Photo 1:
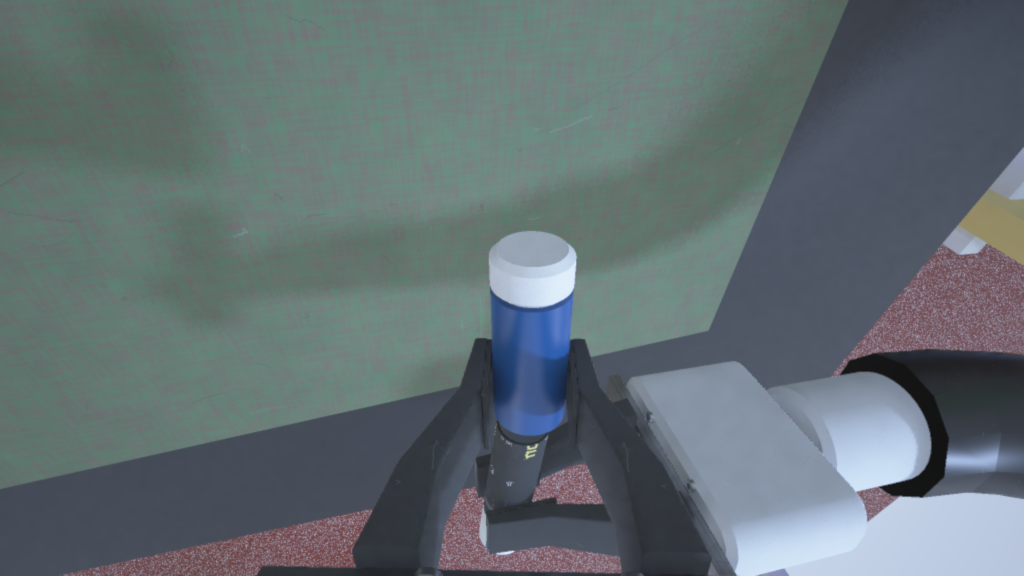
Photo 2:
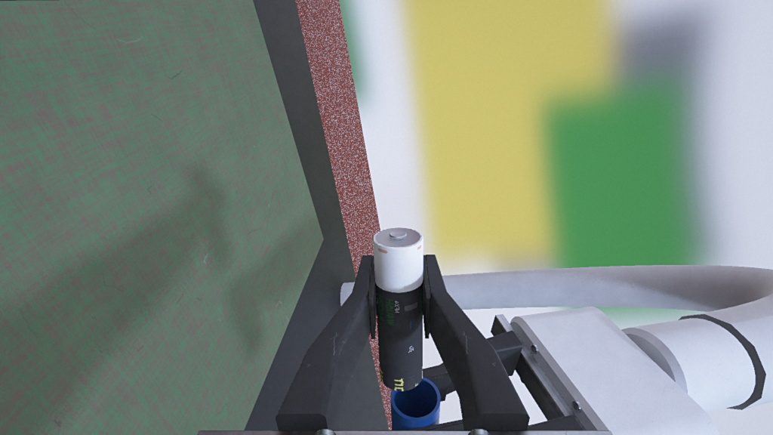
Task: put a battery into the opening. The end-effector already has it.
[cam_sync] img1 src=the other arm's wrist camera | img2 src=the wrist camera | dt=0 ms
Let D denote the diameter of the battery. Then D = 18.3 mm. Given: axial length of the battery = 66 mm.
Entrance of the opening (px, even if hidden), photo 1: (529, 407)
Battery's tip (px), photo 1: (523, 423)
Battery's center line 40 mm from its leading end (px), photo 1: (508, 495)
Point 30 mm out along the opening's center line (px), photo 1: (527, 467)
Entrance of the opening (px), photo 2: (415, 396)
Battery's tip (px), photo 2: (401, 374)
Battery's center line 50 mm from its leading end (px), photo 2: (398, 272)
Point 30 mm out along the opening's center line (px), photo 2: (416, 349)
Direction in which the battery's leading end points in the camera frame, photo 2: [0.03, 0.93, 0.37]
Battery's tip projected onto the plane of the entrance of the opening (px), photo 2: (401, 396)
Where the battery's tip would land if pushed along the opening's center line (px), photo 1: (523, 393)
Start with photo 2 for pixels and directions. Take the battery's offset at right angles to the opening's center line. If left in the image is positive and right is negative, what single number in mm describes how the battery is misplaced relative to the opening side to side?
+6 mm
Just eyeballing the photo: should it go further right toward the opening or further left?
It should go further right.
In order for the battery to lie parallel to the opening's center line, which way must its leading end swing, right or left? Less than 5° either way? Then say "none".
none
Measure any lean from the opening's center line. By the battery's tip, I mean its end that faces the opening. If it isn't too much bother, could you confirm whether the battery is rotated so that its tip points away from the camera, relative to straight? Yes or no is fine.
No
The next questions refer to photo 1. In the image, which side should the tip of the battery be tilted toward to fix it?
Left
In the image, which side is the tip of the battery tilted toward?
Right
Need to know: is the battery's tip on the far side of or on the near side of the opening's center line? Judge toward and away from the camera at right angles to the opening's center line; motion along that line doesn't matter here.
Far side
